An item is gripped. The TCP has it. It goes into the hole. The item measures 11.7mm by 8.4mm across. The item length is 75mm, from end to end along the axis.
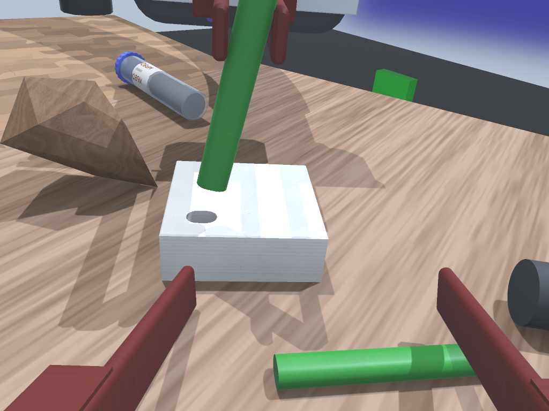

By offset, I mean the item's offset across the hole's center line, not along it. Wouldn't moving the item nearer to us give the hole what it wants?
No
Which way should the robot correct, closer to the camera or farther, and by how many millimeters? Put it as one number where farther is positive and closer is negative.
+4.8 mm
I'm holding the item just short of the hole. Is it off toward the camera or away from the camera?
It's off toward the camera.
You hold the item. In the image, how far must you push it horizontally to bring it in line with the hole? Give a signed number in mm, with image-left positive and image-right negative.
+3.9 mm
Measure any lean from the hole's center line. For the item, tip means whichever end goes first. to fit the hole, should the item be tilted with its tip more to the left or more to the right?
right
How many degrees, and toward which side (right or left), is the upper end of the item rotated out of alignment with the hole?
12° to the right
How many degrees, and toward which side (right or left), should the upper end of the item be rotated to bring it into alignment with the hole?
12° to the left
